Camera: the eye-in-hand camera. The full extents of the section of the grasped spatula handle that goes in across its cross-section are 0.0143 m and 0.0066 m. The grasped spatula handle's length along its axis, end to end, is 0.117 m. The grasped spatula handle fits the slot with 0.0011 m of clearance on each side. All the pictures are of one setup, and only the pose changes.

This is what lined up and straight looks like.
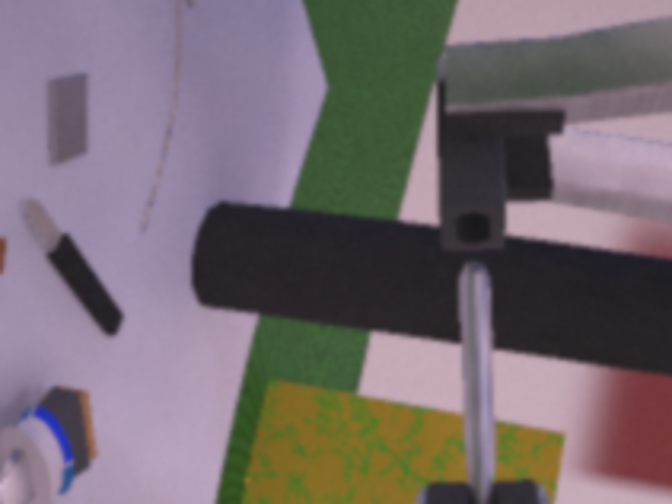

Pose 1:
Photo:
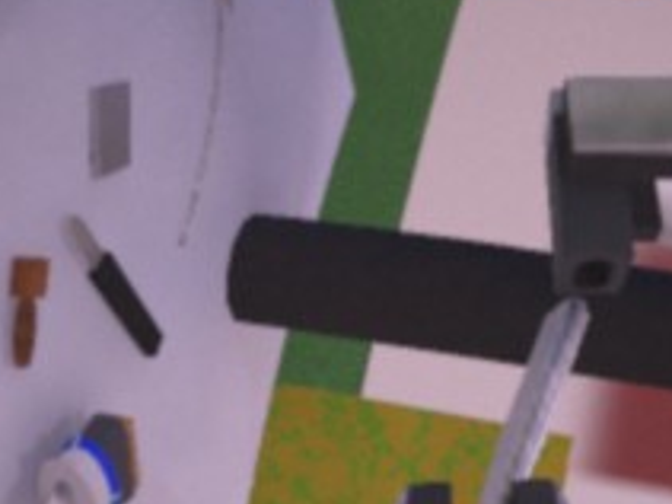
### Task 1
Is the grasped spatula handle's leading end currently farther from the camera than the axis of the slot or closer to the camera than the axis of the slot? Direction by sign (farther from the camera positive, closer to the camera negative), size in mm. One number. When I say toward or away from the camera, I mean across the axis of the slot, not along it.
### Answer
+16

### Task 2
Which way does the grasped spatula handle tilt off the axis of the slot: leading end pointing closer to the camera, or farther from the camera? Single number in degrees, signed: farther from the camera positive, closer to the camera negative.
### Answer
+16
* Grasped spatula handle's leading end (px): (571, 305)

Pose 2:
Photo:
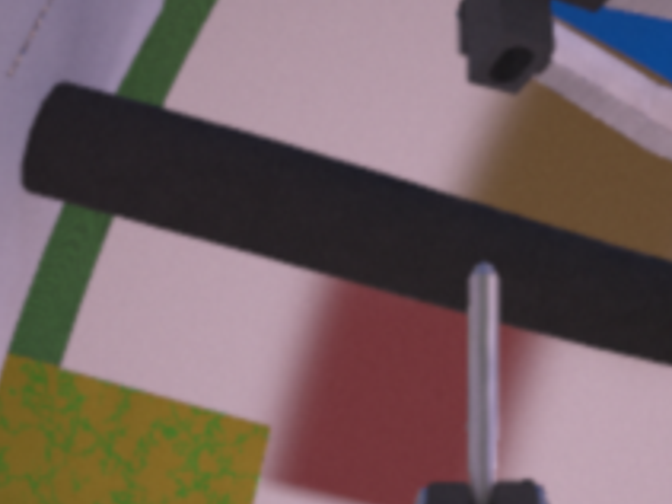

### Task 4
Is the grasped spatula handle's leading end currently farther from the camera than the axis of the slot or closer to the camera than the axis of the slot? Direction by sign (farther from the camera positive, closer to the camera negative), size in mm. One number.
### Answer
+2

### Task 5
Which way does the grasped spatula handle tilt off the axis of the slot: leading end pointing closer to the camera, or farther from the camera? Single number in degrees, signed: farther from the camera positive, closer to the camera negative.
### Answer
+1
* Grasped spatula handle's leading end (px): (484, 271)

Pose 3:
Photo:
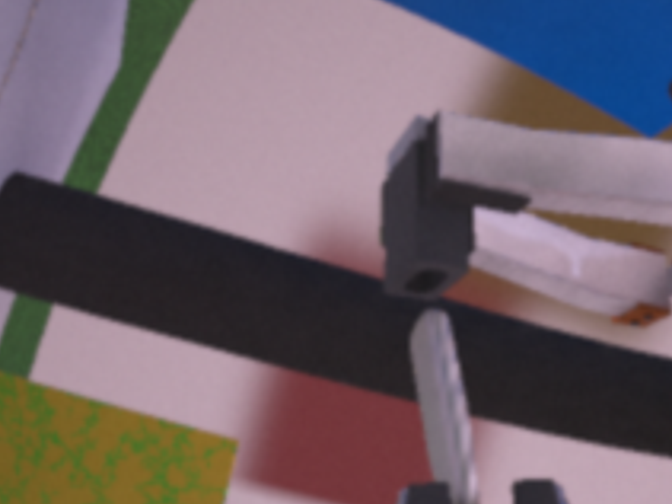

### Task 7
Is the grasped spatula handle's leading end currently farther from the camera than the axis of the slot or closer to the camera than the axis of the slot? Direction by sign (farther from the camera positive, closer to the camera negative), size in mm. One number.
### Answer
0

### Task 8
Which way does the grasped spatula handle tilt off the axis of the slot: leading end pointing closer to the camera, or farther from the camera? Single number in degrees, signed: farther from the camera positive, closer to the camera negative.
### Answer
+22
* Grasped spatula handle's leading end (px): (426, 319)

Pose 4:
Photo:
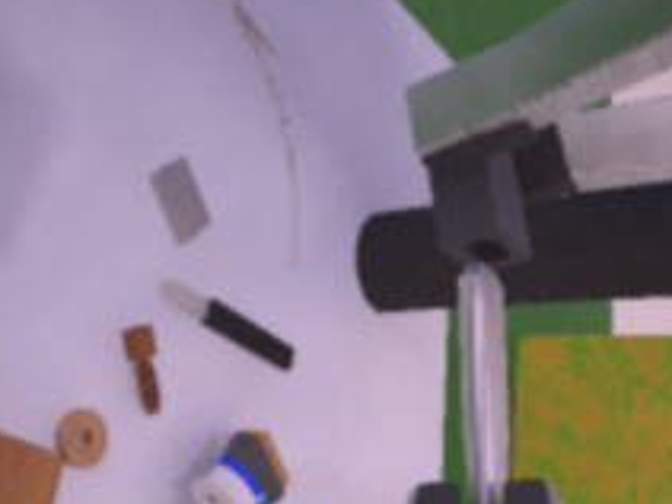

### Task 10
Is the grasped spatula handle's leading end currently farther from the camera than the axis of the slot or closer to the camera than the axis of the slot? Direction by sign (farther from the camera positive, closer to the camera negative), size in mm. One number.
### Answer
-6

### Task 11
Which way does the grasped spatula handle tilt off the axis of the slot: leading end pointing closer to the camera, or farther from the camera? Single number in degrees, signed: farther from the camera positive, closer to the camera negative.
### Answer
+3
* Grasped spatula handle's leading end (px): (480, 269)

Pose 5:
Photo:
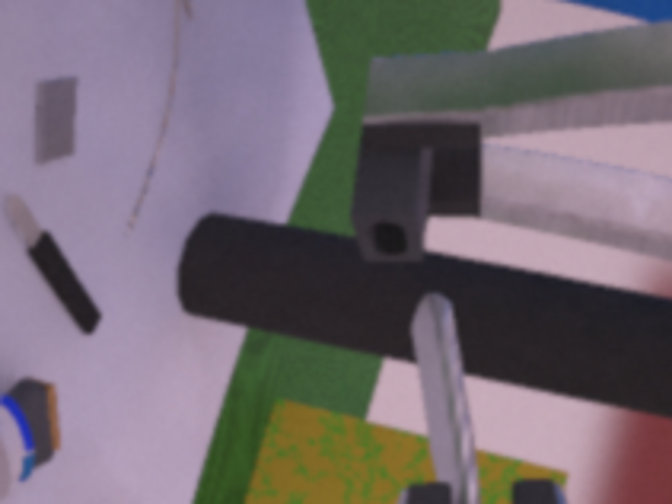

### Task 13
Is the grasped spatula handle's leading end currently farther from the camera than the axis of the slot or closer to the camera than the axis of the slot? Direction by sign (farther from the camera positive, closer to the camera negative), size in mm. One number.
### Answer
+12

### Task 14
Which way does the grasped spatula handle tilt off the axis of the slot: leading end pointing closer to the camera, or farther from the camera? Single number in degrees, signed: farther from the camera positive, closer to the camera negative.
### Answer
+14
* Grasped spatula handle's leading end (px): (428, 303)

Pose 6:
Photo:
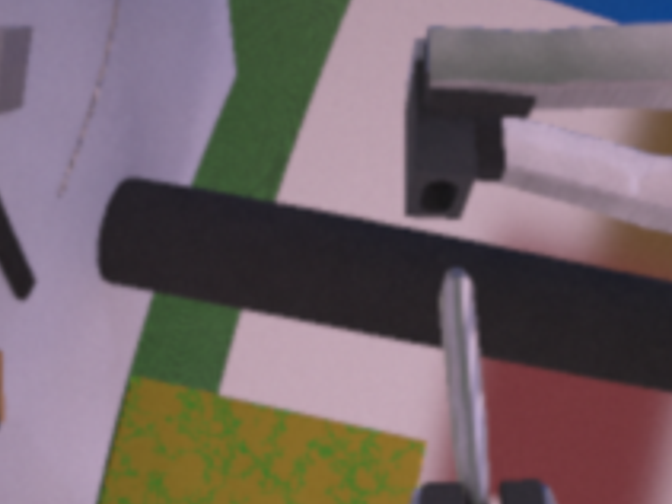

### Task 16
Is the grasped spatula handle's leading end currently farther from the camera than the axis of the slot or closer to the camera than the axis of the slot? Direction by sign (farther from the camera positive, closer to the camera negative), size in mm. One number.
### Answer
-4

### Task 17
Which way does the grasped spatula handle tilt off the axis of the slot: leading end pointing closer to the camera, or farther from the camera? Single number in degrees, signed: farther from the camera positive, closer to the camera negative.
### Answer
+3
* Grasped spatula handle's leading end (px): (453, 276)

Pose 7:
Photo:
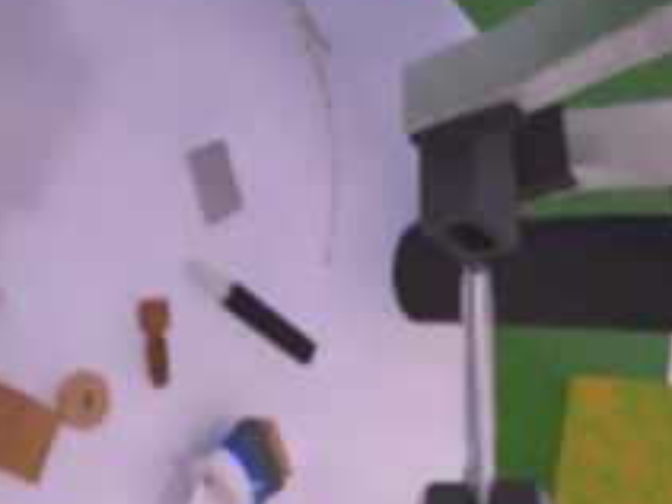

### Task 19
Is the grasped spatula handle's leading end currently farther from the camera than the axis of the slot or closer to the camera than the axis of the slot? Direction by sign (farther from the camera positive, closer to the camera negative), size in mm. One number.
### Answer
+2

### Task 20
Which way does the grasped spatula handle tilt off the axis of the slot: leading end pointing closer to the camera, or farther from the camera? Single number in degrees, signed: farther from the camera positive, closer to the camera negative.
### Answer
+1
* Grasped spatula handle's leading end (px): (476, 270)
